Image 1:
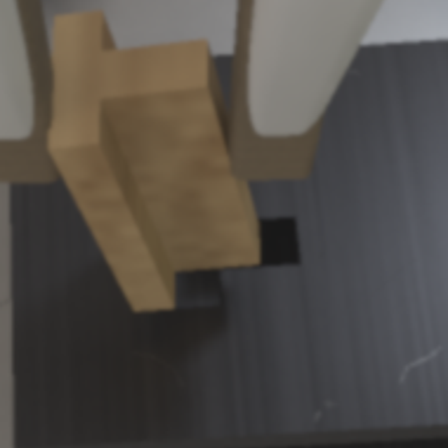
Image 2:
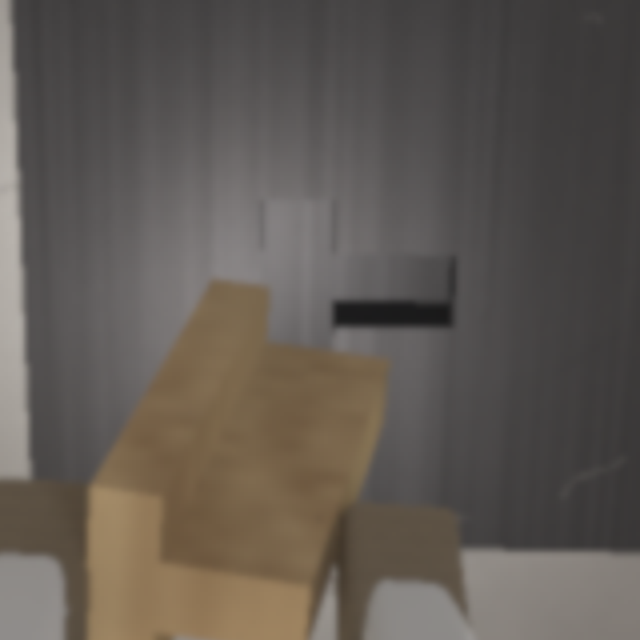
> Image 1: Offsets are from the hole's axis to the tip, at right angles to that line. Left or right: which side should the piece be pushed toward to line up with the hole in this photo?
right
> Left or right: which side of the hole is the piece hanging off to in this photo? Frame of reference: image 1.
left
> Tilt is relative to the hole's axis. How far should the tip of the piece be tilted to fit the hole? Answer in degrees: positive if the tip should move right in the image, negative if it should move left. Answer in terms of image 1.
-10°
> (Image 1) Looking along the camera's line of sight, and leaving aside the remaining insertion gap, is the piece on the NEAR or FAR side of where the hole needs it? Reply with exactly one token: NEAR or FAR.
NEAR
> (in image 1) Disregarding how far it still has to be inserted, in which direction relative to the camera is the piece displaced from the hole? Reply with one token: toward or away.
toward
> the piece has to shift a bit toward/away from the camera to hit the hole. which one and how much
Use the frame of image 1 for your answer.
away, 4.5 mm
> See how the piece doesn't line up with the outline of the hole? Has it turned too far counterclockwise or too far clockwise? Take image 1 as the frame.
clockwise
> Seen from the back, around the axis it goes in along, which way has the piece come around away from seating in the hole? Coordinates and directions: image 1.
Clockwise
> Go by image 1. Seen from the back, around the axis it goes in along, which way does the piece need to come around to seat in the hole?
Counterclockwise
